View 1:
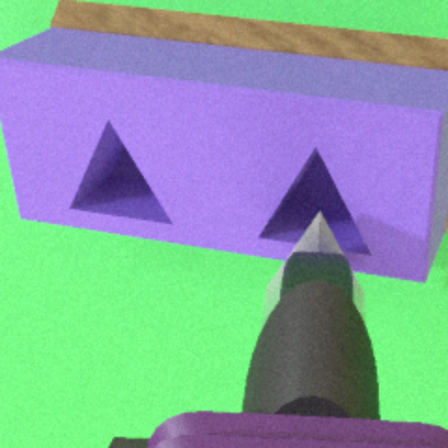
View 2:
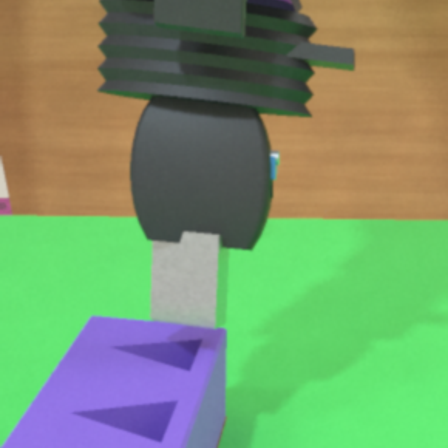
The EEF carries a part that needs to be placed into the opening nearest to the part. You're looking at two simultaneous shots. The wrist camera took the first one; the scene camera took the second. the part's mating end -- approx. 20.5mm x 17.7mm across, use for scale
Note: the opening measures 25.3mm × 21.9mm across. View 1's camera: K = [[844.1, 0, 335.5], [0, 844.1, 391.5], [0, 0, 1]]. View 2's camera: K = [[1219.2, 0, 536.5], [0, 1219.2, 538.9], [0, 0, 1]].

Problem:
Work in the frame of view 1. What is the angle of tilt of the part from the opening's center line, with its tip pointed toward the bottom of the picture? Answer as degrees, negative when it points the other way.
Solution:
0

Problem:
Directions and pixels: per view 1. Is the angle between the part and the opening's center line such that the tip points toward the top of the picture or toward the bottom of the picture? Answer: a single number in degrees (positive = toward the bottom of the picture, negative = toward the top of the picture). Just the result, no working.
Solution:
0

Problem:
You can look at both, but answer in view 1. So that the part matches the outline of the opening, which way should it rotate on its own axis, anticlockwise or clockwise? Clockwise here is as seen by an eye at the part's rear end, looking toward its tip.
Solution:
Anticlockwise

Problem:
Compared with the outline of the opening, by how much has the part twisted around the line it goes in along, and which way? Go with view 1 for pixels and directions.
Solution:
Clockwise, 2°.

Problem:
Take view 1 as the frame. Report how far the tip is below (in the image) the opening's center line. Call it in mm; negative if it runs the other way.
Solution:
7.1

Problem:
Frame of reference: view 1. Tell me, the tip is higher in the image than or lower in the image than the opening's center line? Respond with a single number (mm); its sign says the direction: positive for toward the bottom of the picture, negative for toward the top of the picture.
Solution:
7.1

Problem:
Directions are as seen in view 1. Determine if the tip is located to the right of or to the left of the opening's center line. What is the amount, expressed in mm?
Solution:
Right, 2.5 mm

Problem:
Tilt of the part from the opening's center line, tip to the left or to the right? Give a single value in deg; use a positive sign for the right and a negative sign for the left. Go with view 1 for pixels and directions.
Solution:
-15
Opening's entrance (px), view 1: (314, 214)
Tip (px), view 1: (317, 262)
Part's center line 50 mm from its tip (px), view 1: (310, 412)
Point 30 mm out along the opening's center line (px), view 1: (268, 282)
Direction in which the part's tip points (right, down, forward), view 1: [0.00, -0.60, 0.80]
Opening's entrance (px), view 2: (167, 352)
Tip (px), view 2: (197, 324)
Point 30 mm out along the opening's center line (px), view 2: (167, 236)
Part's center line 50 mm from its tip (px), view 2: (205, 122)
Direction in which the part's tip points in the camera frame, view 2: [-0.10, 0.97, 0.21]
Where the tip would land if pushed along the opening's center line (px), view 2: (196, 351)
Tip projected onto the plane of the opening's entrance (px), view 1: (326, 247)

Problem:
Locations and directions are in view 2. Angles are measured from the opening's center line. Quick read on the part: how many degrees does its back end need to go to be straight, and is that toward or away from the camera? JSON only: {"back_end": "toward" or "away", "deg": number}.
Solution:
{"back_end": "toward", "deg": 15}
